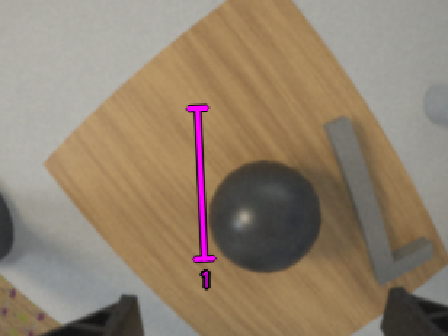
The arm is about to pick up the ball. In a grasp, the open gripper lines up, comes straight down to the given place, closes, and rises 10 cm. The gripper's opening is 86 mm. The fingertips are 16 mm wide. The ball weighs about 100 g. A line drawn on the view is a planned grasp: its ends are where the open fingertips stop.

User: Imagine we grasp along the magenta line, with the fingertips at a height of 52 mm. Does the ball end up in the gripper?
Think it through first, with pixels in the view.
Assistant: Open fingertips: [197, 108] and [204, 258]
Way in: clear.
The fingers overlap it by 2 mm from their tips.
They only catch its edge, so the first finger pushes it aside.
Answer: No
